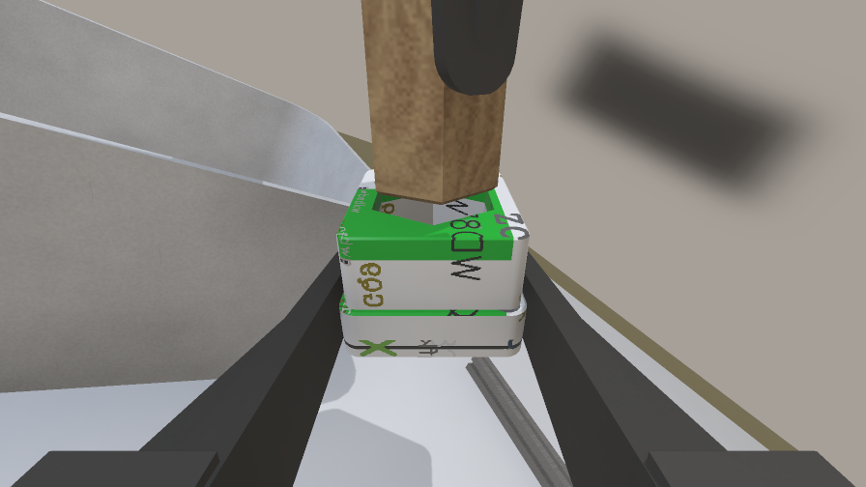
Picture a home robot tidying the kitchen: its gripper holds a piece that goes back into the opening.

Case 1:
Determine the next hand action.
Twist the piece 6° clockwise, as seen from its rear end. Then slide it straight in.
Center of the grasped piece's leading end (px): (433, 181)
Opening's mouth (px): (433, 196)
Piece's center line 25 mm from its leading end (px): (433, 69)
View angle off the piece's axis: 70°
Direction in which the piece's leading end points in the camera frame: [0.00, 0.88, 0.48]
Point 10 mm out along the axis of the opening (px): (433, 156)
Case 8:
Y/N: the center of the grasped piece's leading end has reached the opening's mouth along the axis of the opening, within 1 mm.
No
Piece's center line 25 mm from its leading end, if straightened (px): (433, 69)
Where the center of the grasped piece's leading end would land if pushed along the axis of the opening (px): (433, 196)
